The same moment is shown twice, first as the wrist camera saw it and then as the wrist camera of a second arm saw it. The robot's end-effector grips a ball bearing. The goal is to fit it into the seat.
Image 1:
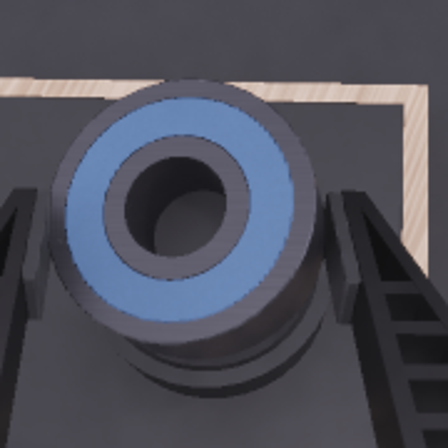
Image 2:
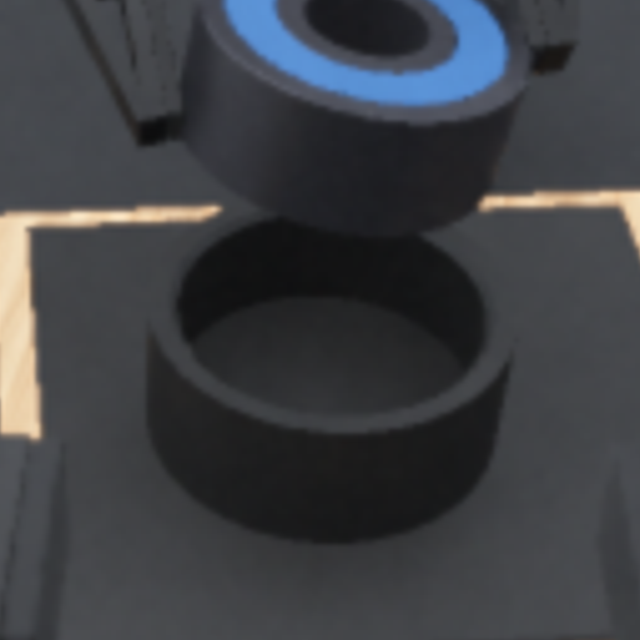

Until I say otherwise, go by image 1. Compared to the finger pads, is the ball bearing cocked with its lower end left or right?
right
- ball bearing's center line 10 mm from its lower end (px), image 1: [186, 219]
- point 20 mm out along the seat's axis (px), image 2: [343, 192]
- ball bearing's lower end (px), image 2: [336, 135]
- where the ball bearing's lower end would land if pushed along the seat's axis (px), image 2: [321, 290]
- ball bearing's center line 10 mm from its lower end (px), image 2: [353, 72]
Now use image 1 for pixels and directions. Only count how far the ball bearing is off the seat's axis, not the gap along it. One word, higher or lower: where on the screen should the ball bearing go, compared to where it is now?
higher
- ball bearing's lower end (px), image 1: [199, 235]
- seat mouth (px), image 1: [204, 258]
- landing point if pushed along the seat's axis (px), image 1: [209, 272]
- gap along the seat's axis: 27.5 mm
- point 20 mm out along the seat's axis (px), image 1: [197, 231]
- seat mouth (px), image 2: [332, 303]
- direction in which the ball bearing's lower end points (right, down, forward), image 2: [-0.18, 0.68, 0.71]
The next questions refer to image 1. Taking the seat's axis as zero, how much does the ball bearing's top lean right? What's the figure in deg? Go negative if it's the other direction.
-9
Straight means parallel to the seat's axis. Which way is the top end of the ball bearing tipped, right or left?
It's tipped left.
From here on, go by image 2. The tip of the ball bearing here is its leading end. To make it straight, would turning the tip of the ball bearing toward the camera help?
No
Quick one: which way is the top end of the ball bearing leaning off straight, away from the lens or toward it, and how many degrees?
Away from the lens, 3°
